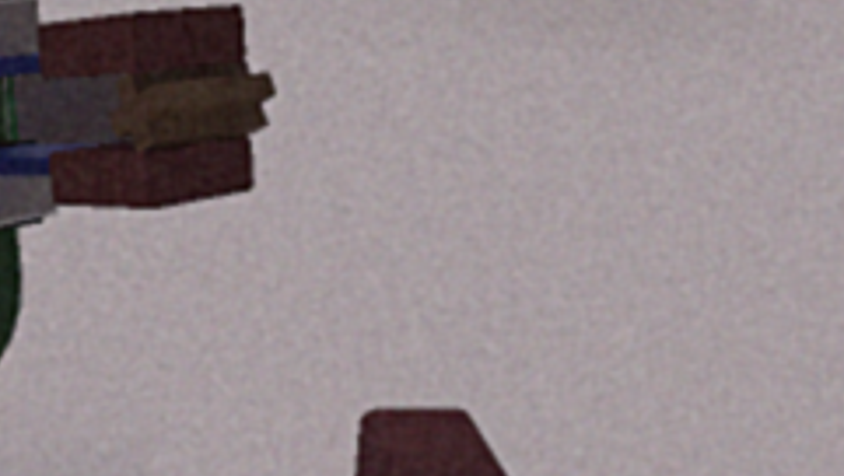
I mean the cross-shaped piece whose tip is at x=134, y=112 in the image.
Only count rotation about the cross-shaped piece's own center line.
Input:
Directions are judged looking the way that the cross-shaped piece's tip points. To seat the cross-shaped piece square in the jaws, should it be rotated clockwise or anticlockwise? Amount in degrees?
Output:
anticlockwise, 21 deg
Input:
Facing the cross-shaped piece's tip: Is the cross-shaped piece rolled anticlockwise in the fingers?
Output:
yes
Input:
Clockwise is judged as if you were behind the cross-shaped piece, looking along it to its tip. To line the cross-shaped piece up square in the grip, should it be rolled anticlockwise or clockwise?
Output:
anticlockwise
